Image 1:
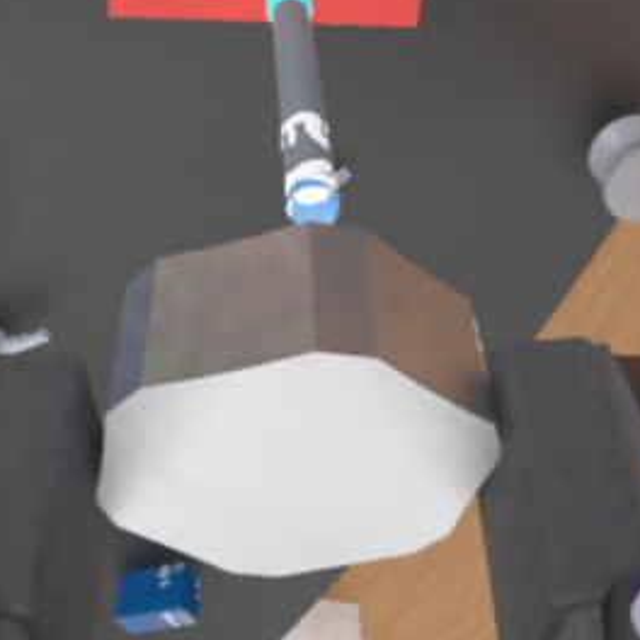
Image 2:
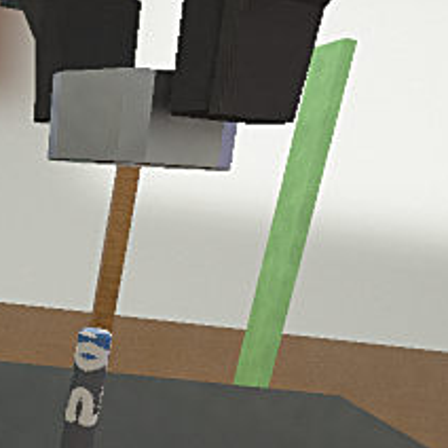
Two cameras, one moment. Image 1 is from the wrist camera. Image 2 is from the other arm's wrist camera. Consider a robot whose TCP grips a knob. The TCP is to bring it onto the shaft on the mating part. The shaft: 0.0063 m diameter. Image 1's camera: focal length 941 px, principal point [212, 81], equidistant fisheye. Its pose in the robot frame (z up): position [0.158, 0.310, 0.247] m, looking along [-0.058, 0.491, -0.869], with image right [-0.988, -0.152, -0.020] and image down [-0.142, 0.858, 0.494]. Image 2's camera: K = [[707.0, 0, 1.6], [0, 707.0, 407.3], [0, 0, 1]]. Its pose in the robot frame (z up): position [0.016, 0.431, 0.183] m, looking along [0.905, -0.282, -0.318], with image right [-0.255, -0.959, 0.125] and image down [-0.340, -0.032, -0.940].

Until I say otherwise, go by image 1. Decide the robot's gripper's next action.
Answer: Tilt the knob's back end 3 degrees to the near side, pivoting on its leading end. Shift the knob 3.6 mm right and 6.5 mm to the far side. Then push it straight on.

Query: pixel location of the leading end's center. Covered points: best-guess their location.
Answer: [291, 356]

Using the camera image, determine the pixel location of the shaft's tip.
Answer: [313, 211]

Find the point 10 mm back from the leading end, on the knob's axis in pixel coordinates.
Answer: [293, 444]

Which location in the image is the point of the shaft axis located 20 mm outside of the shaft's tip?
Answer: [326, 326]

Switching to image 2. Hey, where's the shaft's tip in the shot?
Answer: [96, 330]

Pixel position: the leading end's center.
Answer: [139, 166]

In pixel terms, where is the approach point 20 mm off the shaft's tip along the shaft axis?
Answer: [114, 222]

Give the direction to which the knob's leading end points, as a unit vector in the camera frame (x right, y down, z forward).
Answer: [-0.06, 0.95, 0.32]

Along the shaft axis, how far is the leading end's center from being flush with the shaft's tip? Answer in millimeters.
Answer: 30.1 mm

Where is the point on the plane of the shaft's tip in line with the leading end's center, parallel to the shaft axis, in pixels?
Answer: [110, 326]

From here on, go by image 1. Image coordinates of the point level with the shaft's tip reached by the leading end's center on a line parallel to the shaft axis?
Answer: [279, 170]
